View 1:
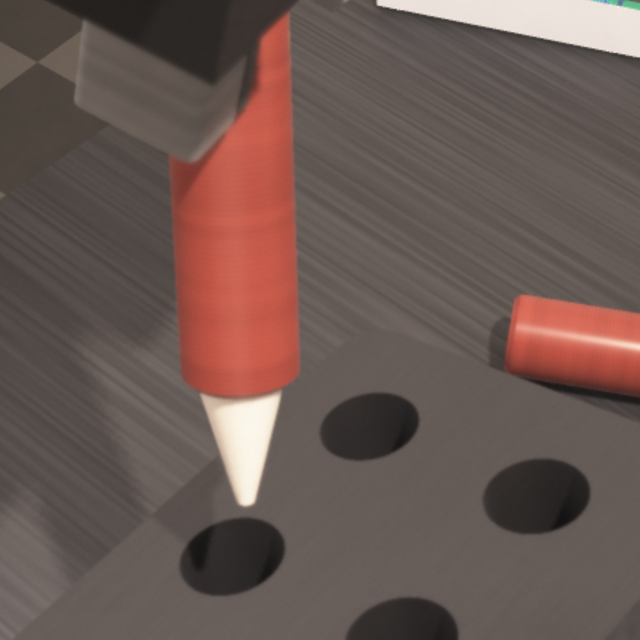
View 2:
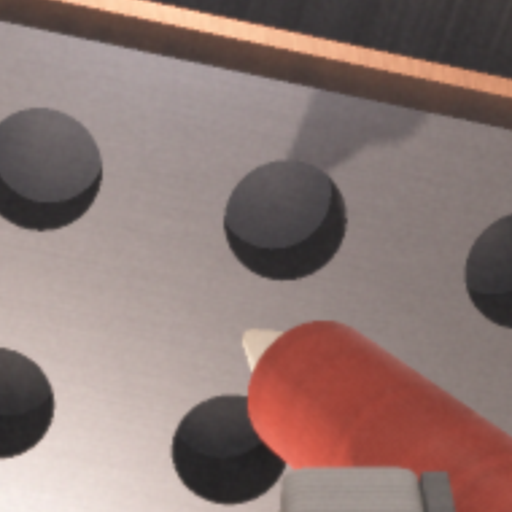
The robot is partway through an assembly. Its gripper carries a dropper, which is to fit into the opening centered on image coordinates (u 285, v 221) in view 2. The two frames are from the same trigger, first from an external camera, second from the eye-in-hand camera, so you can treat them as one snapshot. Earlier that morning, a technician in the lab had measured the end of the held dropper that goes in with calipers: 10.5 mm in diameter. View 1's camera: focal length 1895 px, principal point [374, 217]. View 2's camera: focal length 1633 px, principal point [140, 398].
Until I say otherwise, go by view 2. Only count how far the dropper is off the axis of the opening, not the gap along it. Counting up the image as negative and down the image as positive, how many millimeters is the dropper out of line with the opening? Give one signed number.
+9.1 mm
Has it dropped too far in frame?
Yes
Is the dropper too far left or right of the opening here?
left
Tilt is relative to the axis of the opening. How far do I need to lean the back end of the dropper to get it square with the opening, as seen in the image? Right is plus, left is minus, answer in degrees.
-17°
